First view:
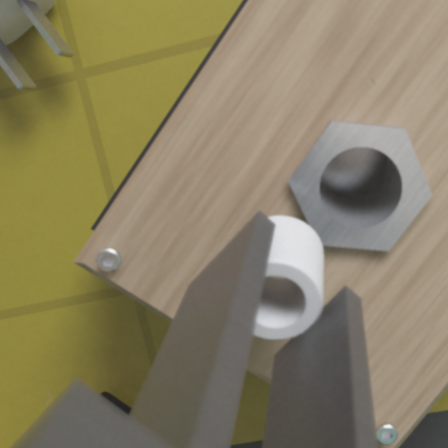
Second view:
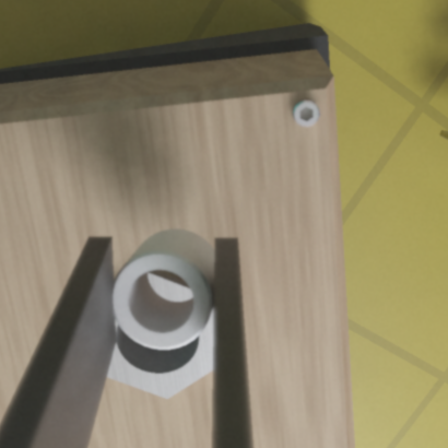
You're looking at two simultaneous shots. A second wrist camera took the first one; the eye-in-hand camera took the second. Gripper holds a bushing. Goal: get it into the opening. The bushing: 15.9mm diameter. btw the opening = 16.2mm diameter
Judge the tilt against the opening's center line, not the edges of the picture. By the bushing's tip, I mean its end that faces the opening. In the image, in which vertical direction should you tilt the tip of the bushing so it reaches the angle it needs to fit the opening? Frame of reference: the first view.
Down
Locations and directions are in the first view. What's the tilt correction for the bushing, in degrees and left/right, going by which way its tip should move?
3° left
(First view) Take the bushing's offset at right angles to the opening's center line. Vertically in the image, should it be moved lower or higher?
Higher
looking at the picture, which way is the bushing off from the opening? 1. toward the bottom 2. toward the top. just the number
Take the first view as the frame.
1
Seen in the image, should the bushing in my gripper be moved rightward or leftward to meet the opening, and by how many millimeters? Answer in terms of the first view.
Rightward, 16 mm
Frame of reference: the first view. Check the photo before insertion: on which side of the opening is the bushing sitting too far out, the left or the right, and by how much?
The left, 16 mm
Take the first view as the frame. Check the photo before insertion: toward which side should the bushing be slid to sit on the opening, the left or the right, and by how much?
The right, 16 mm
